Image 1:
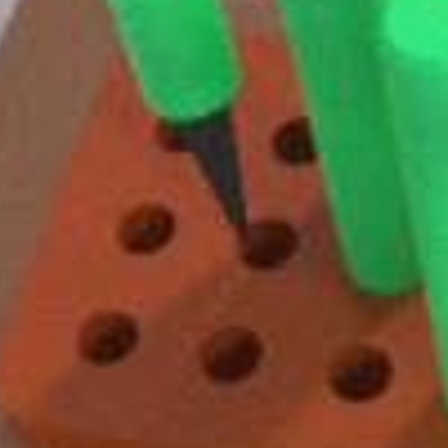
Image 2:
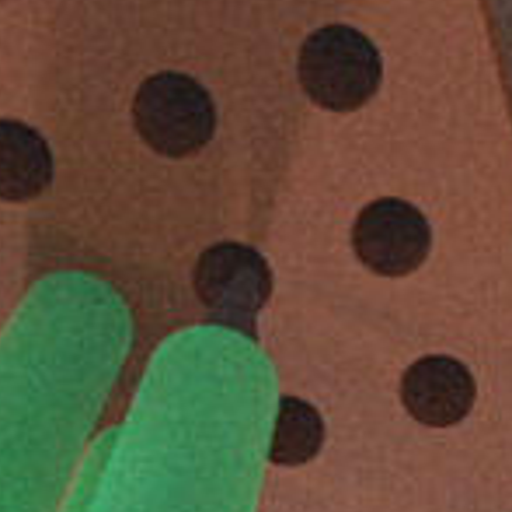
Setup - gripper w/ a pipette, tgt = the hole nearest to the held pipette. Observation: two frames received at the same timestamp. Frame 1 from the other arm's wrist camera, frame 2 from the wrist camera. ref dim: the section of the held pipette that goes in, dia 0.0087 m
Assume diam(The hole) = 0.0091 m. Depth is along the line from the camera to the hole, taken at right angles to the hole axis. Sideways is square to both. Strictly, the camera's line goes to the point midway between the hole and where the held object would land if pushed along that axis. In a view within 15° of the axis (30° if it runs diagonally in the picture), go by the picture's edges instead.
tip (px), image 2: (248, 274)
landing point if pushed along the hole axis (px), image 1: (248, 247)
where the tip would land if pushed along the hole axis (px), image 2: (250, 266)
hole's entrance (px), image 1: (266, 244)
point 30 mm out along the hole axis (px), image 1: (224, 112)
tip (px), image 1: (244, 236)
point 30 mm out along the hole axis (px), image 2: (198, 377)
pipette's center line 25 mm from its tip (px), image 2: (223, 354)
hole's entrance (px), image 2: (233, 280)
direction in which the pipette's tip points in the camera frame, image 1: [0.06, 0.44, 0.90]
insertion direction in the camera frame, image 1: [0.05, 0.43, 0.90]
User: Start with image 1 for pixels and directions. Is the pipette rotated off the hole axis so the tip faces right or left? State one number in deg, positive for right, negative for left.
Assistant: 0
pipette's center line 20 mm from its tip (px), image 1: (215, 150)
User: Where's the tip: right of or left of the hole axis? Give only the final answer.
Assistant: left
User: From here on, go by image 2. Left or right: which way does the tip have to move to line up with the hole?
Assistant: left
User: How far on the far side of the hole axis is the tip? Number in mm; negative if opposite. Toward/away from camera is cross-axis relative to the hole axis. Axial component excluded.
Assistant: -2.3
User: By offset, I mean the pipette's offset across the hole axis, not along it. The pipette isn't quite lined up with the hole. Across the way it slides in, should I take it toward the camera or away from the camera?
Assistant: away
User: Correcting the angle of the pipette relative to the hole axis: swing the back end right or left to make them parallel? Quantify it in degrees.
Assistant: 0°
